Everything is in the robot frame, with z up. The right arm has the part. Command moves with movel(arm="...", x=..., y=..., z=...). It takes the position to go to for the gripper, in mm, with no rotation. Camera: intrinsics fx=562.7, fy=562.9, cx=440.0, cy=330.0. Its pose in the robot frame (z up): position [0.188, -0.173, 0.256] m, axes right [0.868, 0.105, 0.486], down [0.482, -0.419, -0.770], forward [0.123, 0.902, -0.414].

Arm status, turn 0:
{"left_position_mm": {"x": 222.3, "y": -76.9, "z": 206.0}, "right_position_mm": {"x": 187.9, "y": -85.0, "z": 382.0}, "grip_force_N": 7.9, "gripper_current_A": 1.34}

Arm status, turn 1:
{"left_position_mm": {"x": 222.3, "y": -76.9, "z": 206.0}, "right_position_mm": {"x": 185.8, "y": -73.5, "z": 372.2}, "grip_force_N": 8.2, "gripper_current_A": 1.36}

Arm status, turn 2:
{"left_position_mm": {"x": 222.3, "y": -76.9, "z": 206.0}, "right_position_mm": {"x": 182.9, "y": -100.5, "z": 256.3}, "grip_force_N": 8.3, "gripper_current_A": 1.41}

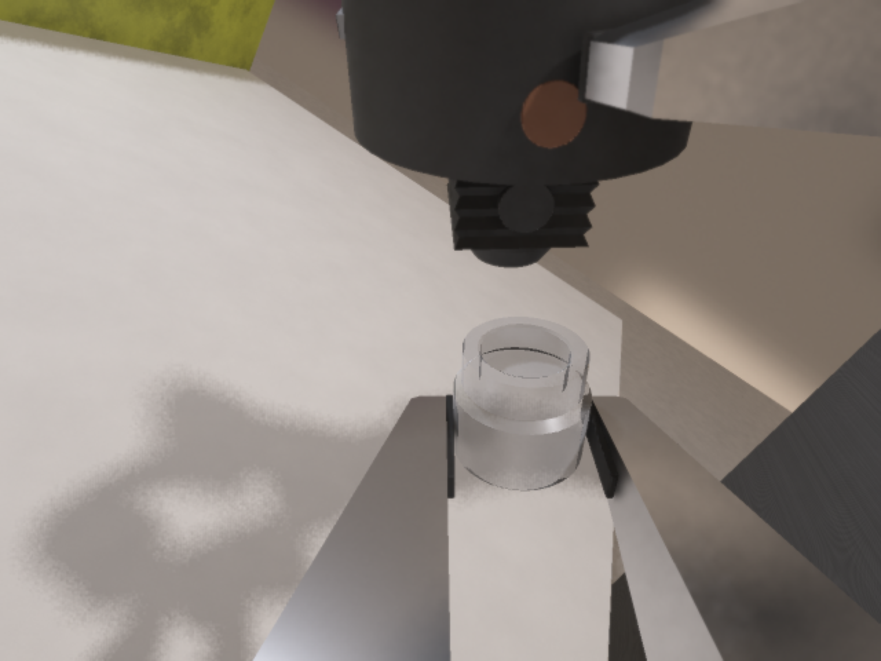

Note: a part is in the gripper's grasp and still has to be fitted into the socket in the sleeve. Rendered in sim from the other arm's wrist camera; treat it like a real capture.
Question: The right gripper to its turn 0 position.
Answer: movel(arm="right", x=187.9, y=-85.0, z=382.0)
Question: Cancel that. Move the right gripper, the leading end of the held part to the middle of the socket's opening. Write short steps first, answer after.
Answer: Now at {"x": 182.9, "y": -100.5, "z": 256.3}
Move by {"x": 13.8, "y": 8.7, "z": -16.1}
x: 182.9 + 13.8 = 196.7
y: -100.5 + 8.7 = -91.8
z: 256.3 - 16.1 = 240.2
Answer: movel(arm="right", x=196.7, y=-91.8, z=240.2)
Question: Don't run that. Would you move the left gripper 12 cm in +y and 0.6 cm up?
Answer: movel(arm="left", x=222.3, y=43.1, z=212.0)
